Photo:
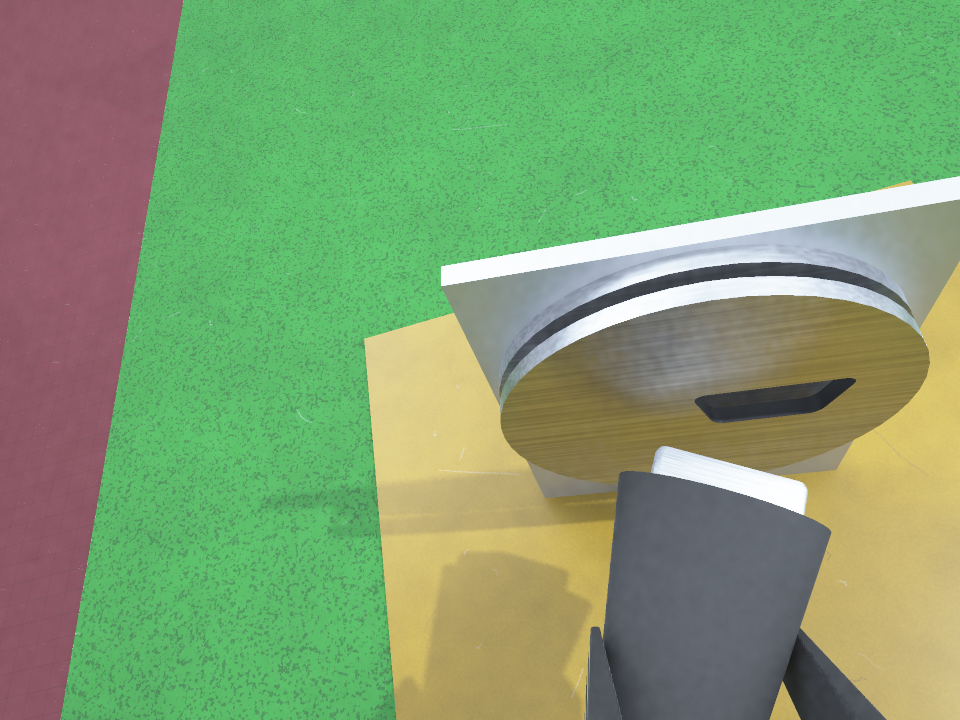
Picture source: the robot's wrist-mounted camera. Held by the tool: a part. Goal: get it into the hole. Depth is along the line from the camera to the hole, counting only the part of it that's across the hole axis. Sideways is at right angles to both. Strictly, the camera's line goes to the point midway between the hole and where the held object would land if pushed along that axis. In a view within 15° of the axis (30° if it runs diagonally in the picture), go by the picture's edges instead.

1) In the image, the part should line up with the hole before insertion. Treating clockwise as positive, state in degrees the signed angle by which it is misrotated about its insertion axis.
+5°
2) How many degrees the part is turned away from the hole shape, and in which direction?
5° clockwise
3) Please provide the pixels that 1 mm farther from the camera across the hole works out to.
1.7
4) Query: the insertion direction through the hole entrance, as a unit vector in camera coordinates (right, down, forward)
[-0.02, -0.86, 0.52]
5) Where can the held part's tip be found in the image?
(726, 472)
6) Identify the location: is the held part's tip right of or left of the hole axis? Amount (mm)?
Left, 14 mm
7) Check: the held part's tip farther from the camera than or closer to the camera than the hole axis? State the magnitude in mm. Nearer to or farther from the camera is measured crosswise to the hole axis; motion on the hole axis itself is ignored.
Farther, 4 mm
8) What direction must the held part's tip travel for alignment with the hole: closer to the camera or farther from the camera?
Closer
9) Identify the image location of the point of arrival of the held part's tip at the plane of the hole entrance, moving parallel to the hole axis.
(714, 420)
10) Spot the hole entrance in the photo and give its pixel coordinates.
(769, 403)
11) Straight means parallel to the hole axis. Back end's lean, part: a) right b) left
b
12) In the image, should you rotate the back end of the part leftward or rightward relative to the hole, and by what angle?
Rightward, 22°
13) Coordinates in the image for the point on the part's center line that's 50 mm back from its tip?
(683, 682)
